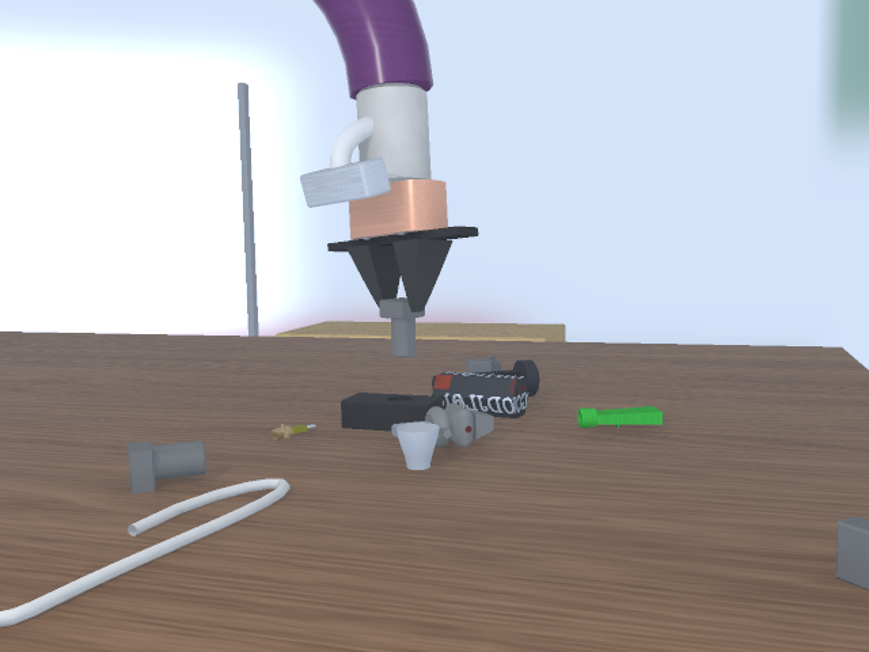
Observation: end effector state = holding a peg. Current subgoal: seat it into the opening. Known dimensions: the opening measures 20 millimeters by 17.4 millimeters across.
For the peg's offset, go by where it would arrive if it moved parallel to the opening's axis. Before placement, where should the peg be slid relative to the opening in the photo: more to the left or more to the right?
It should be slid more to the left.

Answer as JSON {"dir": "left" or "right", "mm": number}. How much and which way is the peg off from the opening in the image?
{"dir": "right", "mm": 3.4}
